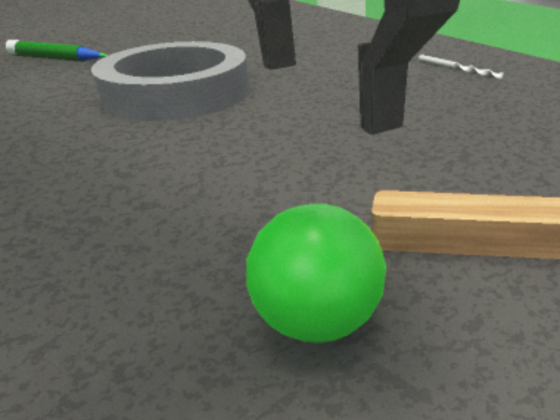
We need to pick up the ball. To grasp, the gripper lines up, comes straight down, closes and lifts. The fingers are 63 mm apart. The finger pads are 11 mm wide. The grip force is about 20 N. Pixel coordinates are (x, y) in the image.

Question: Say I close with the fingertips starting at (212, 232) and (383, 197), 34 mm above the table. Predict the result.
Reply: It slips out as the fingers close.
